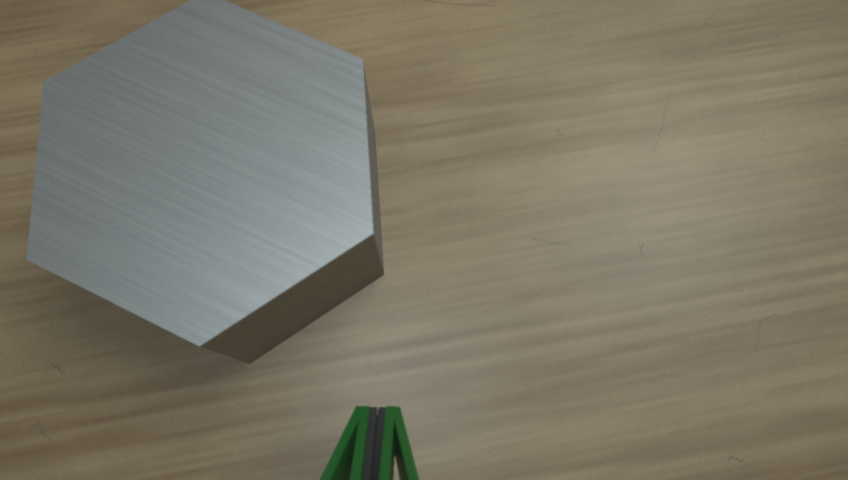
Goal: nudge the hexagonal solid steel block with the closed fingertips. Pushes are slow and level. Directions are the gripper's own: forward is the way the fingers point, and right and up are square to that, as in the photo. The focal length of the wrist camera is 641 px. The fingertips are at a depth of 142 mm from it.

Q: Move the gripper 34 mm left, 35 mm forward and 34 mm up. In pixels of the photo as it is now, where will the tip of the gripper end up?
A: (245, 214)

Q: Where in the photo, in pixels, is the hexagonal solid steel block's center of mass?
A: (228, 186)

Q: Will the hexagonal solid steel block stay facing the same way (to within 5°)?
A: Yes

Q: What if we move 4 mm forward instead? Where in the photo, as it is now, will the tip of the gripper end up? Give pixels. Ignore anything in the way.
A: (379, 409)

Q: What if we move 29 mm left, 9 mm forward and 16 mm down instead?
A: (266, 443)

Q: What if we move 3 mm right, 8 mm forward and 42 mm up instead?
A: (389, 238)
